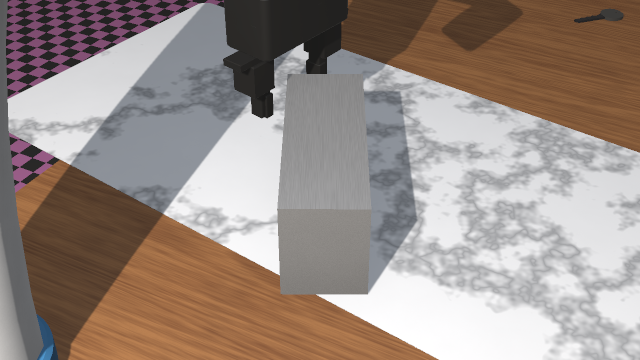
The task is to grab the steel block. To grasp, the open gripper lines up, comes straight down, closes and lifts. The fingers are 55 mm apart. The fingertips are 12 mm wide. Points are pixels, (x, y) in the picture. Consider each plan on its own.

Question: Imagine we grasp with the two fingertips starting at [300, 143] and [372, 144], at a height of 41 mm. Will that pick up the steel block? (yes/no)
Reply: no

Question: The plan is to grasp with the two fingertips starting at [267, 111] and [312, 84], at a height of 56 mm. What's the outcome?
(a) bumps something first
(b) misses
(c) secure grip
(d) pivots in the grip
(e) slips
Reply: e
